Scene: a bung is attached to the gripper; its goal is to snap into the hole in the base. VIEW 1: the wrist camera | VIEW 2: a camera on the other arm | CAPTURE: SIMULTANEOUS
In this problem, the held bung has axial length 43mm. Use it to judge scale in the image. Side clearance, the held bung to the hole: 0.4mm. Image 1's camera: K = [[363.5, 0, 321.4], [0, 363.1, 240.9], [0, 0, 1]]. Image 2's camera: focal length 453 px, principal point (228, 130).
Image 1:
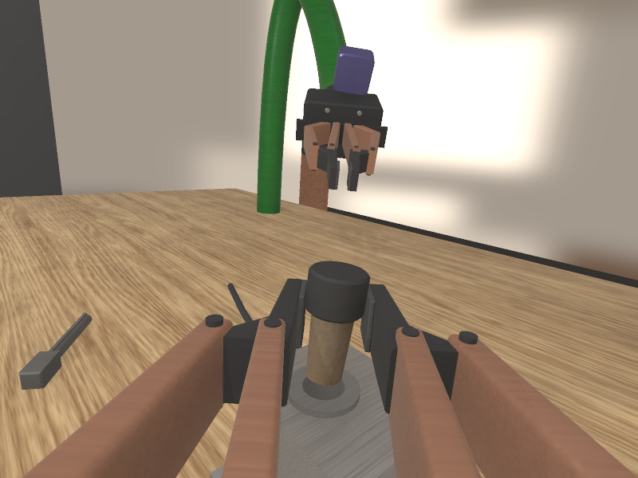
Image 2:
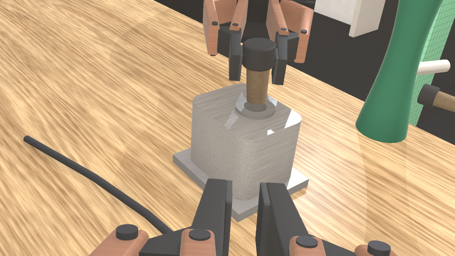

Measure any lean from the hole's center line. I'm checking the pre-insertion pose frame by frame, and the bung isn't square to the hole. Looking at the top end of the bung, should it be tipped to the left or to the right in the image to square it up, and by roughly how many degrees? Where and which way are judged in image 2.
To the right, about 4°
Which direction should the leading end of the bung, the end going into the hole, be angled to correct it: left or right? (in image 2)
left
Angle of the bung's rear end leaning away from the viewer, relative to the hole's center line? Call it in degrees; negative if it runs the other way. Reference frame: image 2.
-1
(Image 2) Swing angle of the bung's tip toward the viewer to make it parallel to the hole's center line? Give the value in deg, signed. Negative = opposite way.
1
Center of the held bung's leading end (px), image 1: (323, 374)
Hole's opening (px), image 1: (323, 385)
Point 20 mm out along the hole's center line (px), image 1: (327, 339)
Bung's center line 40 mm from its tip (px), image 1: (338, 277)
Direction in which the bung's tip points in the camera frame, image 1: [-0.13, 0.96, 0.25]
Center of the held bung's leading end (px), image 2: (256, 99)
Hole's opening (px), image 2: (255, 106)
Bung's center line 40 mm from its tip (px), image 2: (259, 47)
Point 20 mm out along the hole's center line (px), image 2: (258, 81)
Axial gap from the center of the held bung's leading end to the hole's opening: 5 mm
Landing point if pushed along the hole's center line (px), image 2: (255, 106)
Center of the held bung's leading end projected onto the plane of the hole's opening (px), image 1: (323, 385)
